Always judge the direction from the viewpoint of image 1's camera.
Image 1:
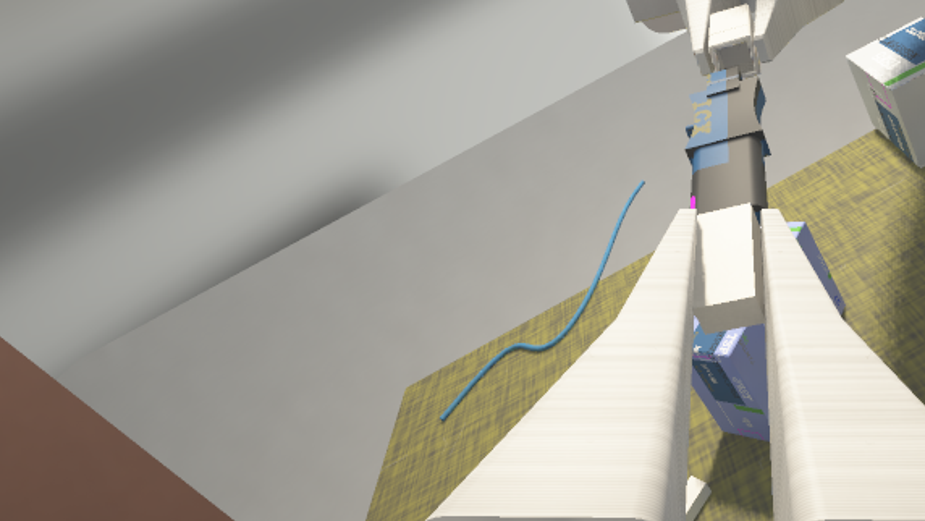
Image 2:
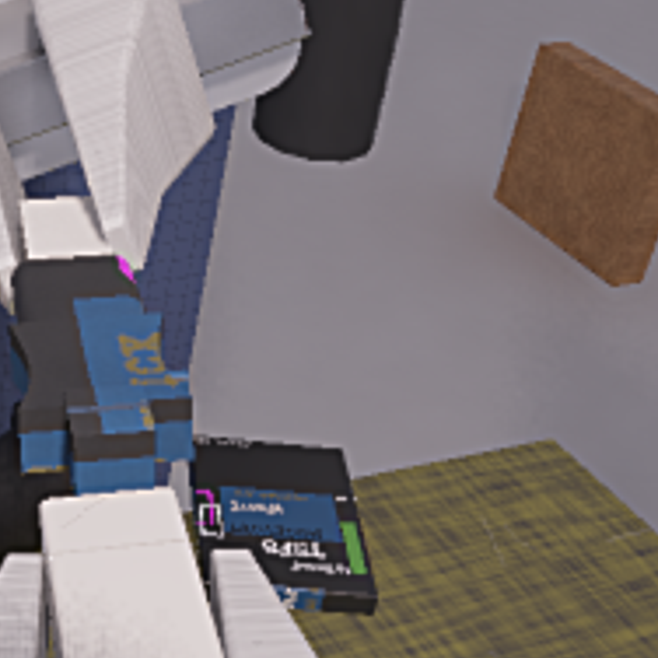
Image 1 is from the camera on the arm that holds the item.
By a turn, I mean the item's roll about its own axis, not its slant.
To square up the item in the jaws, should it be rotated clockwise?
Yes
